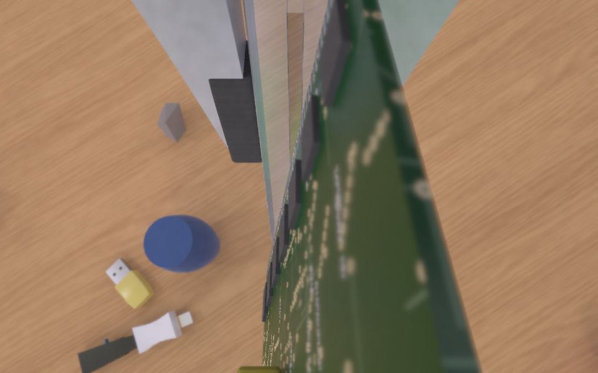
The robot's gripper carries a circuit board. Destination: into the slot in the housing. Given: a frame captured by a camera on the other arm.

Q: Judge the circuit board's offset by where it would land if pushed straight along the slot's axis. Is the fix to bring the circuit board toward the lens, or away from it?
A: Away from the lens, 13.8 mm.
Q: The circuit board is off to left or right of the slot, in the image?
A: Left
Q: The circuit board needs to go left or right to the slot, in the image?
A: Right
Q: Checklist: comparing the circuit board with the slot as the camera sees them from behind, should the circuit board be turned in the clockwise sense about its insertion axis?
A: No
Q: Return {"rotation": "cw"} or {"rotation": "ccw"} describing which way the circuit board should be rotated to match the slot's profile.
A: {"rotation": "ccw"}
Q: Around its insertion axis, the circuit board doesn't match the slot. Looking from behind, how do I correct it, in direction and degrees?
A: Counter-clockwise by 9°
